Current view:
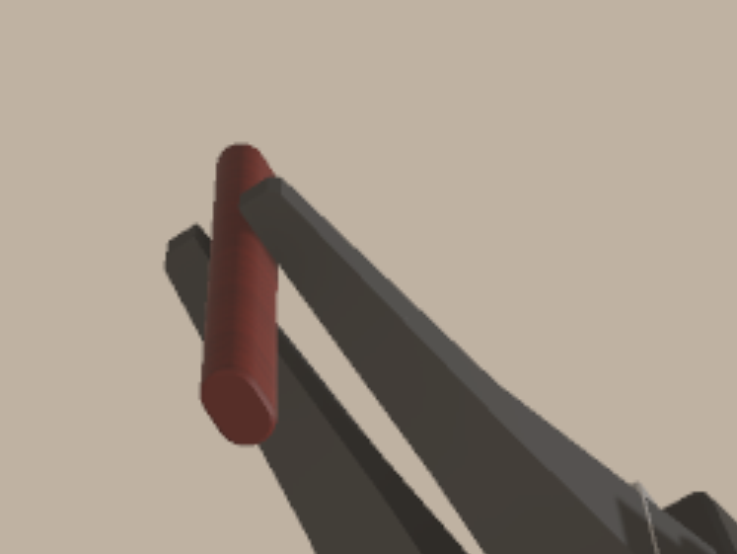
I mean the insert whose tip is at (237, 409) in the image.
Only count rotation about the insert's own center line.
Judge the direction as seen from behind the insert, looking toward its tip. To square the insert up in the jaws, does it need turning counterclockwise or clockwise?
clockwise
